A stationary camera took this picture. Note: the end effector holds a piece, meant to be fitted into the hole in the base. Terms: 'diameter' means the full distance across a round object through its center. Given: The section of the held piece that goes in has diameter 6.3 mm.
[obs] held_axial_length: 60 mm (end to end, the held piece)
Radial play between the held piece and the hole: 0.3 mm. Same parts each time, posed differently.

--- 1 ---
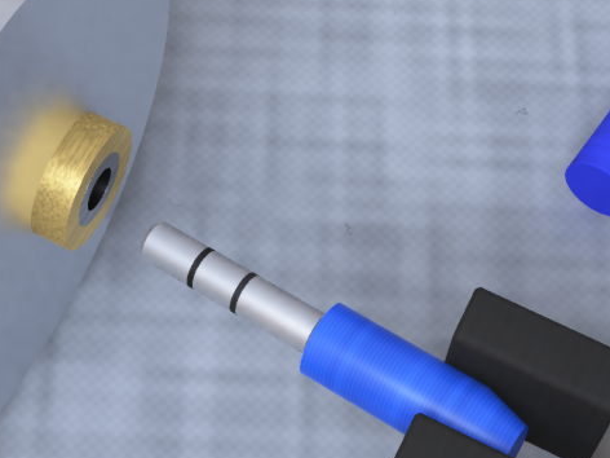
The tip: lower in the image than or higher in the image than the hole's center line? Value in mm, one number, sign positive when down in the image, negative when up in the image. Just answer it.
3.3
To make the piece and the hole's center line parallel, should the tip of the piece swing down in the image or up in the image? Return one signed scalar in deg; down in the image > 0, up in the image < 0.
4
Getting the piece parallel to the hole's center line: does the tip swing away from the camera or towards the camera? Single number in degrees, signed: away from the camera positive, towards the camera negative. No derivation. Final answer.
-9
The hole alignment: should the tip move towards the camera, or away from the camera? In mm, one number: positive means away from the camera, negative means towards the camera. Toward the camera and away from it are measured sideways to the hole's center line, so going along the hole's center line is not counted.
1.4
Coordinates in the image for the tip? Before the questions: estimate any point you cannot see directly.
(149, 238)
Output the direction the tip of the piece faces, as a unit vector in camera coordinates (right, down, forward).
[-0.82, -0.42, 0.40]
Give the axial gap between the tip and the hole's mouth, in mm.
10.5 mm

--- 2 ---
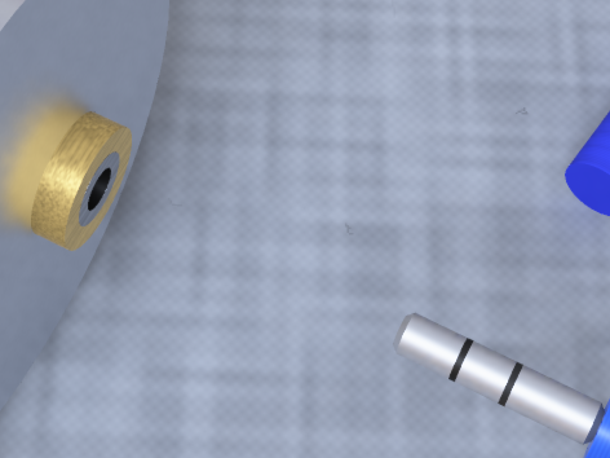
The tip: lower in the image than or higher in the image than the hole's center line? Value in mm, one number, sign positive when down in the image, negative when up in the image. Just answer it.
-0.2
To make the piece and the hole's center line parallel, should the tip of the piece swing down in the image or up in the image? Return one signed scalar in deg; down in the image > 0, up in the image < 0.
1
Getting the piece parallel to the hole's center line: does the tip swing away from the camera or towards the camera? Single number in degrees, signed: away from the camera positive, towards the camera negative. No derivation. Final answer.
0
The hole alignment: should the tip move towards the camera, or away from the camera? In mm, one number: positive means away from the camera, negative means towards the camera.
-0.2
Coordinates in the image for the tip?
(399, 330)
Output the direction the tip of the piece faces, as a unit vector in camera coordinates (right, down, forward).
[-0.88, -0.40, 0.24]
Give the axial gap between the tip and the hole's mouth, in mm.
48.7 mm

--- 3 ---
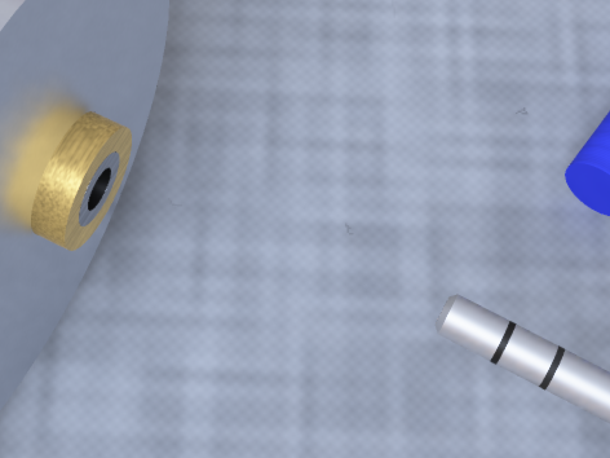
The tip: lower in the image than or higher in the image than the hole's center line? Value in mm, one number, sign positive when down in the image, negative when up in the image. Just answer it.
-5.1
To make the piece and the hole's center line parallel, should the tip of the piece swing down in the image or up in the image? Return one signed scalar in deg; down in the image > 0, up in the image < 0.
2
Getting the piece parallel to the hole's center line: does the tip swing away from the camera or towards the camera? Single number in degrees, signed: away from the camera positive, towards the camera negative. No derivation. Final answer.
4
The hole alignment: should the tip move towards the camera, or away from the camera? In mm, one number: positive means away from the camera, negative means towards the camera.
-0.9
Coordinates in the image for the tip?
(441, 310)
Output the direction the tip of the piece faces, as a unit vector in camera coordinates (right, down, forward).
[-0.88, -0.44, 0.17]
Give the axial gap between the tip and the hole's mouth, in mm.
53.0 mm

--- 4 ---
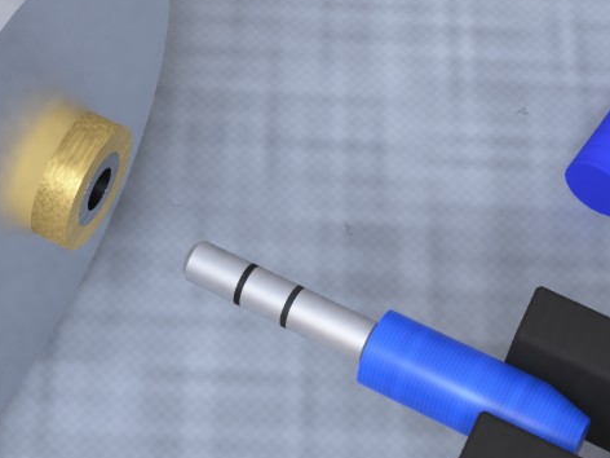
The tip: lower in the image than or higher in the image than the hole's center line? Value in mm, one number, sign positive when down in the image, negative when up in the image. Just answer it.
3.3
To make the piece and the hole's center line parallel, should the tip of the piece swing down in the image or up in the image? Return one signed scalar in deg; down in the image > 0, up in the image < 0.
0
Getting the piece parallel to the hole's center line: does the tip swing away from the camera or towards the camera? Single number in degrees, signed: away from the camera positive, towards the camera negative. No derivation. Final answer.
-7
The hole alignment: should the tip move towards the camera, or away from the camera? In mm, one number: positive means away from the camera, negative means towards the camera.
1.5
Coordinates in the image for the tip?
(190, 257)
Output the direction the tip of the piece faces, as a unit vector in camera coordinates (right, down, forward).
[-0.86, -0.37, 0.36]
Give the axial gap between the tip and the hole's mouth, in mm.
17.4 mm

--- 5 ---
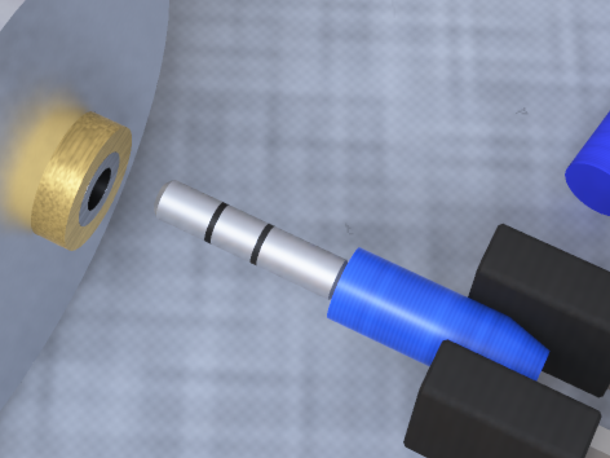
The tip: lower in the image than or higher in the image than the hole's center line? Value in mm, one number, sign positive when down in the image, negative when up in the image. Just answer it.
-2.9
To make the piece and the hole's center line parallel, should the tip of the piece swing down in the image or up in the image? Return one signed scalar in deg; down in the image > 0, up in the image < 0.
0
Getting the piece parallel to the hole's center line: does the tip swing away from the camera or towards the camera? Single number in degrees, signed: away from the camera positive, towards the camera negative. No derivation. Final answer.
0
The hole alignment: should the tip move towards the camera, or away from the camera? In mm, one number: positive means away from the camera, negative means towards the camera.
-1.7
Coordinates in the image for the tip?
(160, 196)
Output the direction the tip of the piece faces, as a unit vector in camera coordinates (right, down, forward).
[-0.89, -0.39, 0.24]
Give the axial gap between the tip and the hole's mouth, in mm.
8.6 mm

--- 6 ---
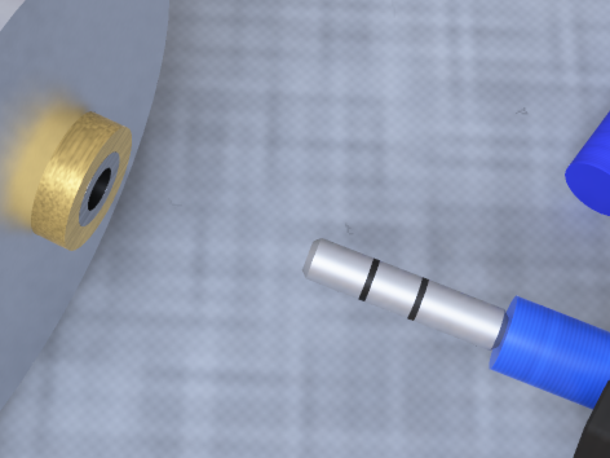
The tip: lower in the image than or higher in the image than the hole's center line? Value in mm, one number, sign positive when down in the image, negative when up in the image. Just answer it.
-4.2
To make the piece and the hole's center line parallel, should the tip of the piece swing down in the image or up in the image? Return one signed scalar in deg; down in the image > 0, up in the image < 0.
-4
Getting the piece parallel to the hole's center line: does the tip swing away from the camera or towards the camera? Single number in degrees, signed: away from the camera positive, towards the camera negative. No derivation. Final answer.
8
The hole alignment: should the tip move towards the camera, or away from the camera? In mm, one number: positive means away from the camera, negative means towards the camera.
-1.9
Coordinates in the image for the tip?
(307, 255)
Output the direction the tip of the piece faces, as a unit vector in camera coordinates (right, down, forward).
[-0.93, -0.35, 0.10]
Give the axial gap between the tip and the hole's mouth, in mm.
32.1 mm

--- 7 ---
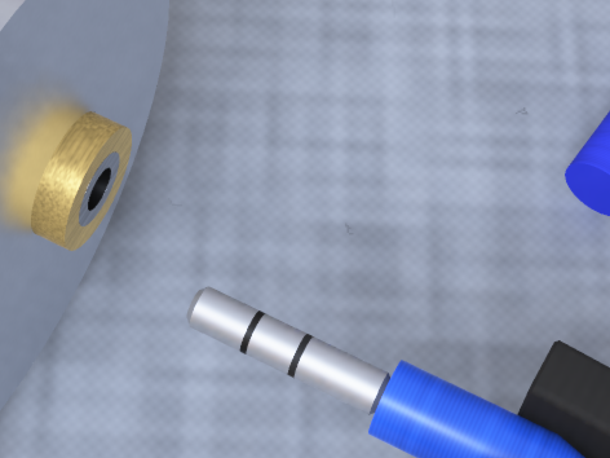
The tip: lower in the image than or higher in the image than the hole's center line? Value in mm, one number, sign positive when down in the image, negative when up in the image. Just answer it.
9.0
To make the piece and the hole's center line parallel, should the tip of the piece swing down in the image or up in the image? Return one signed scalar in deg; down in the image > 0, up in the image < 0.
0
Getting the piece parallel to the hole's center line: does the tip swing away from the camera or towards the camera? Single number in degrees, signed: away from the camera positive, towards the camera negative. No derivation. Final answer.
0
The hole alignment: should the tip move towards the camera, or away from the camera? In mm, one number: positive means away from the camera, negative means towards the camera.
3.4
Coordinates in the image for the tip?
(193, 303)
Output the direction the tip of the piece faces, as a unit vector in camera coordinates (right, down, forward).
[-0.89, -0.39, 0.24]
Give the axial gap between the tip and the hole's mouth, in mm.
21.0 mm

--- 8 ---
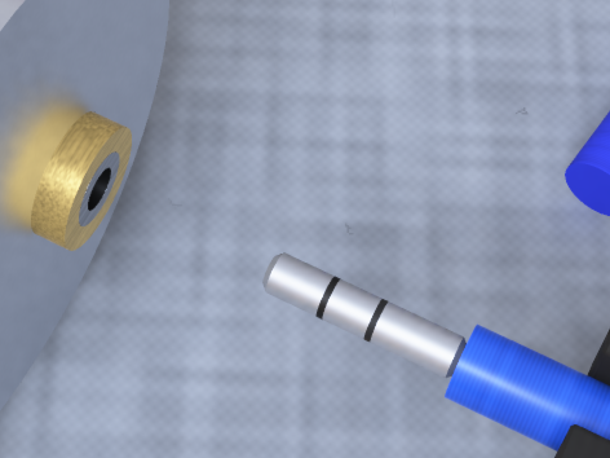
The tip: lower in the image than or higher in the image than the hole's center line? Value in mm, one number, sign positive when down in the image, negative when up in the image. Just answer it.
0.0
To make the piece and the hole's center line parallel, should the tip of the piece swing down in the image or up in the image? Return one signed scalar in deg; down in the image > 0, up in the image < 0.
0
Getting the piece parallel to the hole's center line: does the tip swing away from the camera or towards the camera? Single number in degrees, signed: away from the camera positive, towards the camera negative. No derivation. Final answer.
0
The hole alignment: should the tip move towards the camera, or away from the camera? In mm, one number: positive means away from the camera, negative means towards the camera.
0.0
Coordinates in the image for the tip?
(269, 269)
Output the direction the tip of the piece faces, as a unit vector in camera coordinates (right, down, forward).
[-0.89, -0.39, 0.24]
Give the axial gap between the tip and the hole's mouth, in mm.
28.3 mm
